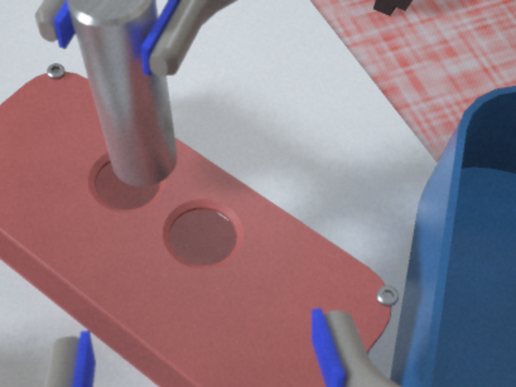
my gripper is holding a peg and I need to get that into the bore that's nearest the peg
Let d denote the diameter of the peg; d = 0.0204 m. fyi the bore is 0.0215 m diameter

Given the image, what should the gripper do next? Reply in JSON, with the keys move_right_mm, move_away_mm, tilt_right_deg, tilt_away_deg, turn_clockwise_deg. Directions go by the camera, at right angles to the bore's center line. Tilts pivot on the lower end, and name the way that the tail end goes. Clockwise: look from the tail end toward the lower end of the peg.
{"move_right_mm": -6.1, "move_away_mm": 3.4, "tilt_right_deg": 5, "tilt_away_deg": 0, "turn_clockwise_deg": 0}
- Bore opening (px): [127, 179]
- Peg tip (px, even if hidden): [144, 160]
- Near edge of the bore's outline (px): [129, 207]
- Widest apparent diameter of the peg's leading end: 59 px
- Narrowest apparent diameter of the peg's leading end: 48 px
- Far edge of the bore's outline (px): [125, 152]
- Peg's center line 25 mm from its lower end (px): [133, 106]
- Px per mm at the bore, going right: 3.1
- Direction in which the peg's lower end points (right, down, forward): [0.10, 0.43, 0.90]
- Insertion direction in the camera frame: [0.01, 0.43, 0.90]
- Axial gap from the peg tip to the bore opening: 14 mm
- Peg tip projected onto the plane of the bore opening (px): [146, 186]
